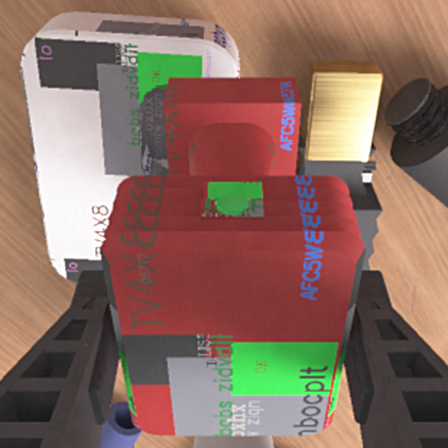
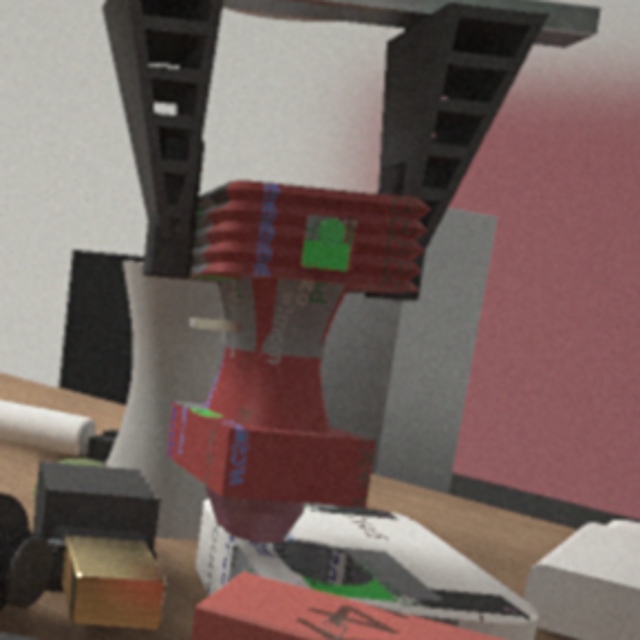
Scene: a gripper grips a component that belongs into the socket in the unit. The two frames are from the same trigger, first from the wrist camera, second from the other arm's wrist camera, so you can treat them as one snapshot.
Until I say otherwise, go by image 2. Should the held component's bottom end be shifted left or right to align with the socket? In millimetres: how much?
15.6 mm right
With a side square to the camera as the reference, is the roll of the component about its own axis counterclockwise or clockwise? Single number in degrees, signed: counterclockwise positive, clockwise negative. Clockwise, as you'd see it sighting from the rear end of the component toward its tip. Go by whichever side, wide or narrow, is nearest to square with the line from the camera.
+18
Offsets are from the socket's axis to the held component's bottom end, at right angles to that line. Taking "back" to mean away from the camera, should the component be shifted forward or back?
back
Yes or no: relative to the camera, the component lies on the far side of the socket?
No
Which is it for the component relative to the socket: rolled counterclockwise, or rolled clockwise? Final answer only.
Counterclockwise
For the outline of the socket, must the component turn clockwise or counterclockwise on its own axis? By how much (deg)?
4° clockwise
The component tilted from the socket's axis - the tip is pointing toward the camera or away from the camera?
Toward
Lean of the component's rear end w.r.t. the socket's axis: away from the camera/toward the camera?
Away
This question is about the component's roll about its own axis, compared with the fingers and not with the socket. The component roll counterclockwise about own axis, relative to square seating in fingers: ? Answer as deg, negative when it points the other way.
0
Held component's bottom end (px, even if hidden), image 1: [232, 149]
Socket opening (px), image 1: [172, 139]
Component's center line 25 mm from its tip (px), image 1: [232, 203]
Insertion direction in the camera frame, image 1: [0.00, -0.58, 0.81]
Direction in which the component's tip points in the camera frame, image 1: [0.00, -0.63, 0.77]
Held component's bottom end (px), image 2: [248, 531]
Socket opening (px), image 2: [319, 560]
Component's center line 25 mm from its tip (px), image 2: [262, 418]
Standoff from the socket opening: 5.3 mm
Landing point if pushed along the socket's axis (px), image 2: [245, 553]
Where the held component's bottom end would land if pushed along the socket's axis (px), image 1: [231, 141]
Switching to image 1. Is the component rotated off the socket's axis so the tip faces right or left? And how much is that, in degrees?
0°
